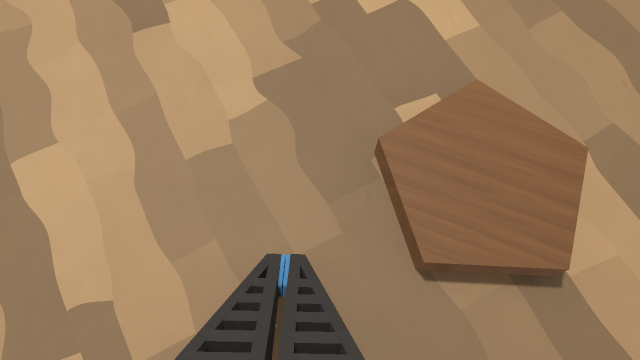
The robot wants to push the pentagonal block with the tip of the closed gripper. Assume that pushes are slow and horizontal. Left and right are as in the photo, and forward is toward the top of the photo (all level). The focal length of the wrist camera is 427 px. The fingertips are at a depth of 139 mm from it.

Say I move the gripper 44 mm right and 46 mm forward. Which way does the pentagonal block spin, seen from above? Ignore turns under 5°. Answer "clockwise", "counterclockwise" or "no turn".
clockwise
